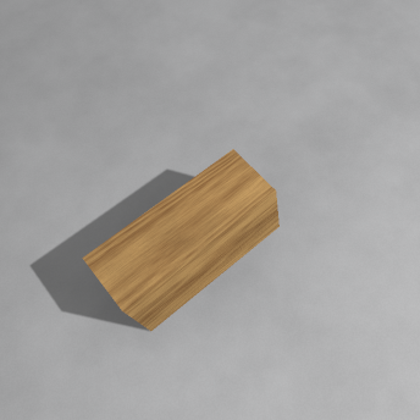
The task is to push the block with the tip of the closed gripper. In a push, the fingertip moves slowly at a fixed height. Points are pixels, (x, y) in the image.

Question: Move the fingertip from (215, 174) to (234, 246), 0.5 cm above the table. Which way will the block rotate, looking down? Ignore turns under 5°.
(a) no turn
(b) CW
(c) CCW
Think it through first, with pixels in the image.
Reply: In the image, it goes mostly down.
The center of mass is at (192, 240). Projected to the push's height, it's at (198, 252).
The push's line passes right of the center of mass.
Pushing down, right of the center of mass, turns it clockwise.
Answer: b
